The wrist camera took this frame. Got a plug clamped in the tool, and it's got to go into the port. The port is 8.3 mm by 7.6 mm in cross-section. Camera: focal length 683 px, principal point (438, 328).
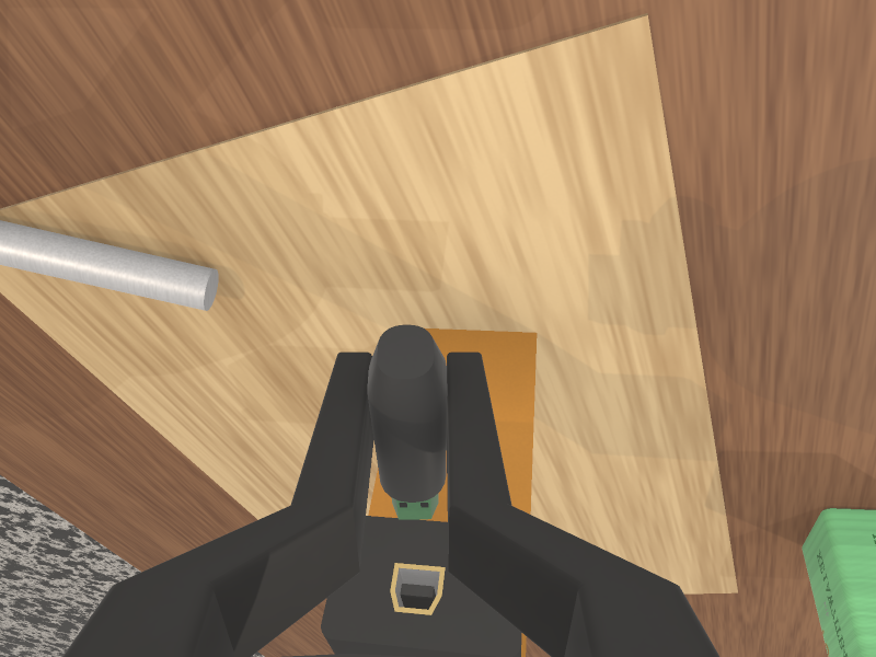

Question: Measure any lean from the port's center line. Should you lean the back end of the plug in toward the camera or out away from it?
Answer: away
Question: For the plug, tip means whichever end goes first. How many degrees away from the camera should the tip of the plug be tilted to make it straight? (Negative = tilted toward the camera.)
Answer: -3°
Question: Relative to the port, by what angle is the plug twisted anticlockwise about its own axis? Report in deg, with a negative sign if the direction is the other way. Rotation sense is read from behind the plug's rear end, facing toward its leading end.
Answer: 7
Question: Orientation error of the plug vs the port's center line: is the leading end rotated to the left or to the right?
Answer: Left
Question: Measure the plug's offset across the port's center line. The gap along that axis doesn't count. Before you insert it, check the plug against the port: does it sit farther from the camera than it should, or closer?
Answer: Farther
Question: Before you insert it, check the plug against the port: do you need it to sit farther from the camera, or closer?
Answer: Closer
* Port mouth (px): (416, 588)
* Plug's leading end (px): (415, 500)
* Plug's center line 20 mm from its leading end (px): (411, 440)
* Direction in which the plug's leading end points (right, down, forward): [0.00, 0.65, 0.76]
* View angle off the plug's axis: 26 deg
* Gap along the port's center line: 24 mm
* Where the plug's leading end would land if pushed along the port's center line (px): (427, 557)
